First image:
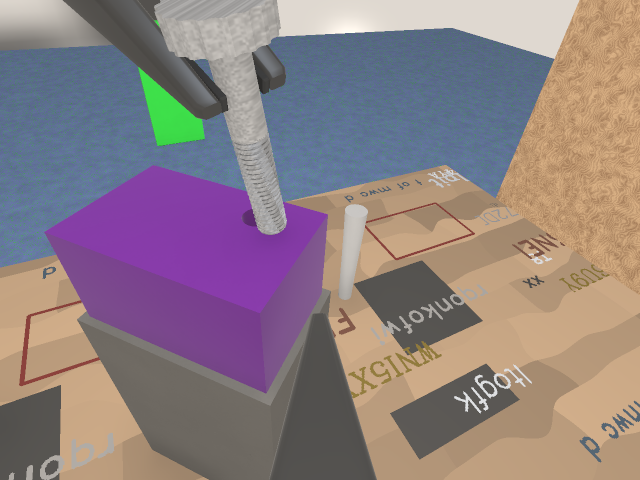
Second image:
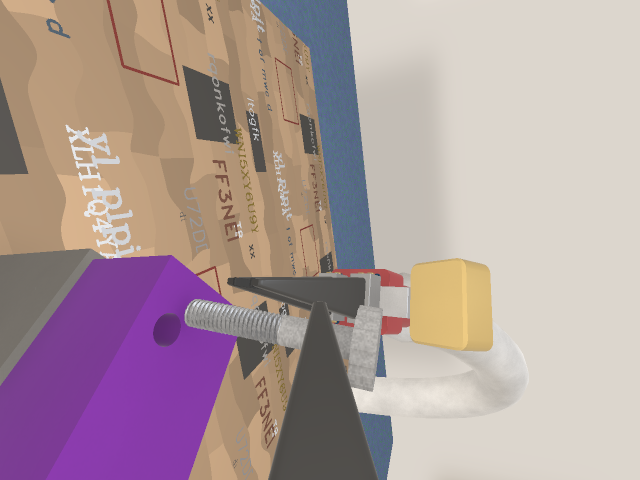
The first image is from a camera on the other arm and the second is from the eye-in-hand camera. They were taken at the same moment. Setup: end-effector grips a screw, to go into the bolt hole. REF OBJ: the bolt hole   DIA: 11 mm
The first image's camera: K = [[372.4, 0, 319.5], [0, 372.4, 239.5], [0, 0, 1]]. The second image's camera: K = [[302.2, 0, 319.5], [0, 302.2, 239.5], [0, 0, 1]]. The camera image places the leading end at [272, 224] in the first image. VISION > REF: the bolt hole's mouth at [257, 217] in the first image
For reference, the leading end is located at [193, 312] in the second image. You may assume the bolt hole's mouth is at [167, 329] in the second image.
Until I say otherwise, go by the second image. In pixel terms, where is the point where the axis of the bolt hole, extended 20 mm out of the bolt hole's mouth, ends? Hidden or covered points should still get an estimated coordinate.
[215, 332]
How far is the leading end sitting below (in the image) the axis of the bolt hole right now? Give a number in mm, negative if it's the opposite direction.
-6.1
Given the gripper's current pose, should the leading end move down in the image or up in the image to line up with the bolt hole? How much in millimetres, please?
Down, 6.1 mm
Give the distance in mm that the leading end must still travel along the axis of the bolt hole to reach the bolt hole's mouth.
2.7 mm
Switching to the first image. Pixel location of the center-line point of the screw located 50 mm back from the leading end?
[234, 74]
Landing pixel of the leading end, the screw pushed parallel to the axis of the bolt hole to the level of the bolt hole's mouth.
[272, 230]
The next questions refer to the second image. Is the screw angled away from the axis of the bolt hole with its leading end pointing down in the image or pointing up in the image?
Up
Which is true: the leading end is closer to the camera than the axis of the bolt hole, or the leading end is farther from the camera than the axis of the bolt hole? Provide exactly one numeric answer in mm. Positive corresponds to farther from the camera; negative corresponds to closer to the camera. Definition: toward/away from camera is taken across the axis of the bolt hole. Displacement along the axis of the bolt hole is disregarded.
+7.2
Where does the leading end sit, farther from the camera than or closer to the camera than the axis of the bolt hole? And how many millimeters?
Farther, 7.2 mm
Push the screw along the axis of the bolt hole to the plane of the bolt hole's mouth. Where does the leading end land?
[187, 312]
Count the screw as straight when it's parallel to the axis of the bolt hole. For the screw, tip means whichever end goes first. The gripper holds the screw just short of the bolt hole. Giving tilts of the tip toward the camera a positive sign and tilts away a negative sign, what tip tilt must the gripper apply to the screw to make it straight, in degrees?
-10°
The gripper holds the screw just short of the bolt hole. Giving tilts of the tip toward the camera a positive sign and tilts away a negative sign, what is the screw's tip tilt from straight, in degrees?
+10°
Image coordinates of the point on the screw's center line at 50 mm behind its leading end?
[328, 338]
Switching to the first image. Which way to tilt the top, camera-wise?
Away from the camera.
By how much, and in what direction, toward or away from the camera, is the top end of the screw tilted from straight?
8° toward the camera
